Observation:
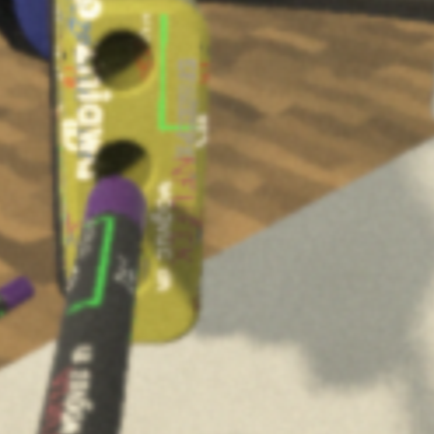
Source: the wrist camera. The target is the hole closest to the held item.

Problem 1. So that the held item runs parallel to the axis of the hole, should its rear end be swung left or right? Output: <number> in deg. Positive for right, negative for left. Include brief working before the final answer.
Leading end at [117, 202]
50 mm back along its center line: [92, 354]
If it were straight, that would be at [143, 355]
The difference has a component of 49.8 px left
At about 7.74 px/mm, that's 49.8 / 7.74 = 6.4 mm
Its rear end leans asin(6.4 / 50) = 7° that way, so its leading end points right
So: 7

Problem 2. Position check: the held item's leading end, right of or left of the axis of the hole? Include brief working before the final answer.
Leading end at [117, 202], hole at [122, 170]
Gap along the axis ≈ 17.3 mm
Pushed straight in, it lands at [110, 163]
Its miss has a component of 10.8 px left
Scale that way ≈ 5.66 px/mm
Offset = 10.8 / 5.66 = 1.9 mm
So: left

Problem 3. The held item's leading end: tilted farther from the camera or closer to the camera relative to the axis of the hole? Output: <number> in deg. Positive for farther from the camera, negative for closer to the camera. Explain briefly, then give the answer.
Leading end at [117, 202]
50 mm back along its center line: [92, 354]
If it were straight, that would be at [143, 355]
The difference has a component of 8.9 px closer to the camera
At about 6.67 px/mm, that's 8.9 / 6.67 = 1.3 mm
Its rear end leans asin(1.3 / 50) = 1° that way, so its leading end points farther from the camera
So: 1

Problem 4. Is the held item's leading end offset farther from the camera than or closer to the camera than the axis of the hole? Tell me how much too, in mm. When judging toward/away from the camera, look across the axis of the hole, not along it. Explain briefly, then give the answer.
Leading end at [117, 202], hole at [122, 170]
Gap along the axis ≈ 17.3 mm
Pushed straight in, it lands at [110, 163]
Its miss has a component of 9.1 px closer to the camera
Scale that way ≈ 5.24 px/mm
Offset = 9.1 / 5.24 = 1.7 mm
So: 1.7 mm closer

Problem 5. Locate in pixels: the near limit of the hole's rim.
[117, 142]

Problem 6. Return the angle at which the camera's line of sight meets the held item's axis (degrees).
23

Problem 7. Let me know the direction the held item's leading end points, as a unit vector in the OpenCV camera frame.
[0.12, -0.45, 0.89]

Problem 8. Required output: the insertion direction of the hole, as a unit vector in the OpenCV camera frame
[-0.01, -0.45, 0.89]
